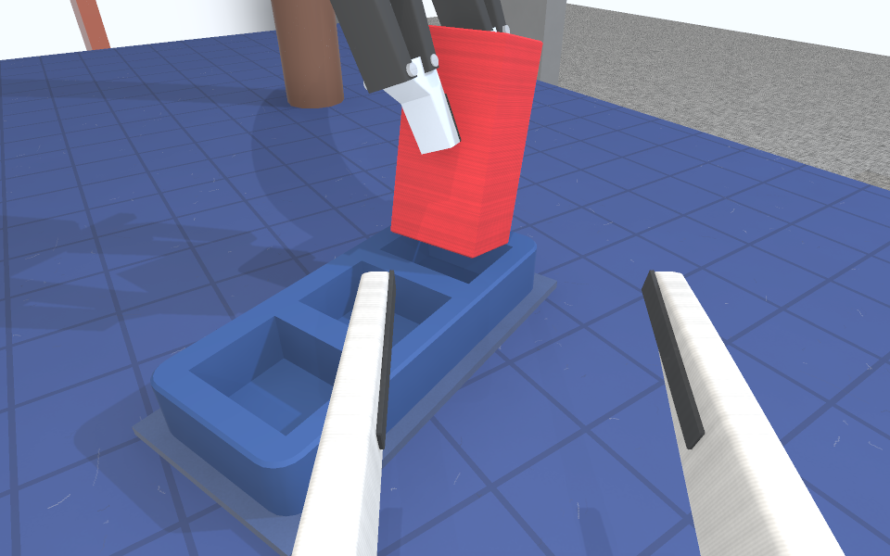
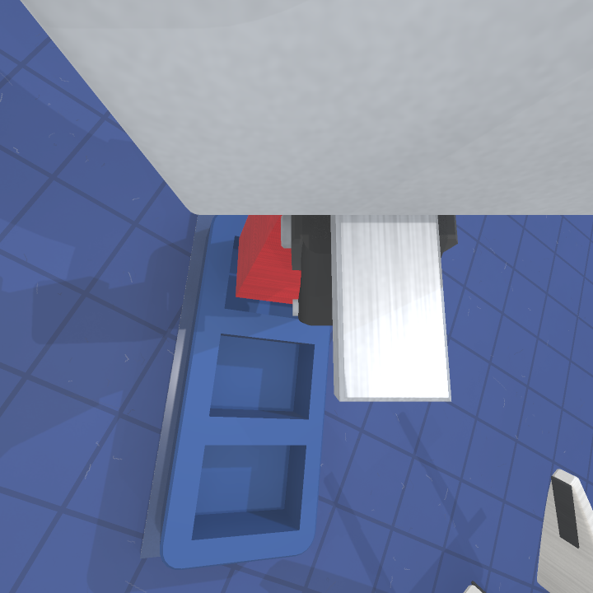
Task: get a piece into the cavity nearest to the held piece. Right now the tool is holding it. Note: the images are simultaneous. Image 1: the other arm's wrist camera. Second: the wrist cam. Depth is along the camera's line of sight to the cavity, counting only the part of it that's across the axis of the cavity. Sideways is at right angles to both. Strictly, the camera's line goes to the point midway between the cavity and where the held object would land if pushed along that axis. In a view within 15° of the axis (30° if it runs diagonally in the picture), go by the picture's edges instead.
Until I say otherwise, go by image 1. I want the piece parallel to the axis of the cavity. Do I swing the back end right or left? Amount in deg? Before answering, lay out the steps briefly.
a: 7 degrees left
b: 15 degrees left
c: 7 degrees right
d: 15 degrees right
Leading end at (449, 238)
50 mm back along its center line: (464, 128)
If it were straight, that would be at (449, 133)
The difference has a component of 14.9 px right
At about 2.36 px/mm, that's 14.9 / 2.36 = 6.3 mm
Its back end leans asin(6.3 / 50) = 7° that way, so its leading end points left
Final answer: a
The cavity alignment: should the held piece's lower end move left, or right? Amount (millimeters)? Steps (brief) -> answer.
Leading end at (449, 238), cavity at (446, 248)
Gap along the axis ≈ 4.3 mm
Pushed straight in, it lands at (449, 246)
Its miss has a component of 3.2 px right
Scale that way ≈ 2.13 px/mm
Offset = 3.2 / 2.13 = 1.5 mm
Final answer: 1.5 mm left
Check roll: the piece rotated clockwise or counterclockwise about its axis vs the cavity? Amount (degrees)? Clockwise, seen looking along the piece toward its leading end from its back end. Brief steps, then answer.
Across its leading end, its midline runs from (412, 226) to (490, 250)
Matched to the cavity, that would run from (413, 226) to (489, 251)
So it's rolled about 2° counterclockwise
Final answer: 2 degrees counterclockwise
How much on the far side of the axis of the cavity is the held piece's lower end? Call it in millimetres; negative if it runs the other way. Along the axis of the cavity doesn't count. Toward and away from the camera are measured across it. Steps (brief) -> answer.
Image 1: leading end at (449, 238), cavity at (446, 248)
Image 2: leading end at (280, 273), cavity at (276, 279)
Let g be the gap along the axis, d the offset away from image 1's camera, and s the offset to the right in image 1
s ≈ 1.5 mm
In image 1 it looks 4.7 mm out along the axis: 0.86 g + 0.51 d = 4.7
In image 2 it looks -1.8 mm across the axis (down is positive): -1.0 d + 0.07 s = -1.8
Solving: g = 4.3 mm, d = 1.9 mm
Final answer: 1.9
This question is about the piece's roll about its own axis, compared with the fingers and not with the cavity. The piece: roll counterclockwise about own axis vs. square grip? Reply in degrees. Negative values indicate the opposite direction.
-5
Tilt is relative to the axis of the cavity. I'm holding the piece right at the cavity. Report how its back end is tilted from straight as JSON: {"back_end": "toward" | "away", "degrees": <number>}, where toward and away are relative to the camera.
{"back_end": "away", "degrees": 12}
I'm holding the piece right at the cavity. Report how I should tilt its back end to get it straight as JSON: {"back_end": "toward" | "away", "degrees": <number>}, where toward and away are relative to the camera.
{"back_end": "toward", "degrees": 12}
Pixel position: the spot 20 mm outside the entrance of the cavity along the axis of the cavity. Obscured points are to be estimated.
(446, 209)
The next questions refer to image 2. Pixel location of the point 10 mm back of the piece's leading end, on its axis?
(286, 264)
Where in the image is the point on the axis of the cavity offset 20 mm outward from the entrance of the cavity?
(289, 271)
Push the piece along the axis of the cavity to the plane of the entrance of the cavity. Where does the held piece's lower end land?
(277, 275)
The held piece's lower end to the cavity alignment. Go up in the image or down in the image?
Down
